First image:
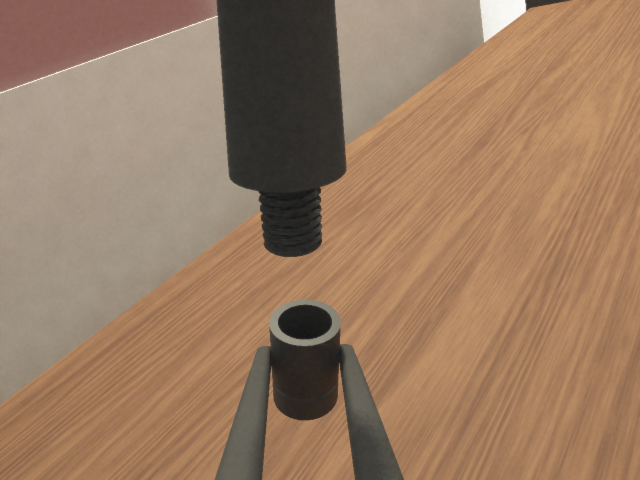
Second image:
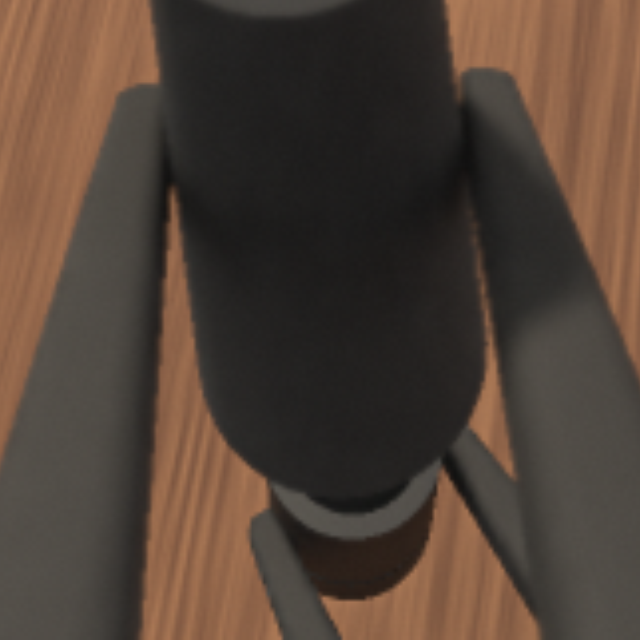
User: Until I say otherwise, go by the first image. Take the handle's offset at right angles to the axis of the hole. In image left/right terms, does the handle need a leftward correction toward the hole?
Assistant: No

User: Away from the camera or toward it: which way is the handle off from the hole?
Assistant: toward

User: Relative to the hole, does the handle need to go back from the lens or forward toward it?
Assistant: Back from the lens, 4.3 mm.

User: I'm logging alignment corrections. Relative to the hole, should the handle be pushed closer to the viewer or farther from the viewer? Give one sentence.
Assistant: It should be pushed farther from the viewer.

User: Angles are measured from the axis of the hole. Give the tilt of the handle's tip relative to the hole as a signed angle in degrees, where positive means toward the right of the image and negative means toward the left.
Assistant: +3°

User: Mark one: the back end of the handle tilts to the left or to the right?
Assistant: left

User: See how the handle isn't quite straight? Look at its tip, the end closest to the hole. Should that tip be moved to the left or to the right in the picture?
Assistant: Left
